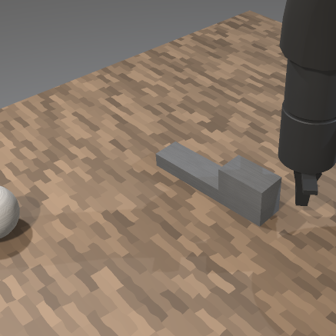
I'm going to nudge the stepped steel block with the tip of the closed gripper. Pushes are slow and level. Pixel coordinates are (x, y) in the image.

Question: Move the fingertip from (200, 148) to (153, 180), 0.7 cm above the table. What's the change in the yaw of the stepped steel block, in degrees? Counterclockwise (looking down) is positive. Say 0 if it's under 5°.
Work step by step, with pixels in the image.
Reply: In the image, it goes mostly left.
The center of mass is at (226, 181). Projected to the push's height, it's at (226, 189).
The push's line passes above the center of mass.
Pushing left, above the center of mass, turns it counterclockwise.
Answer: 35
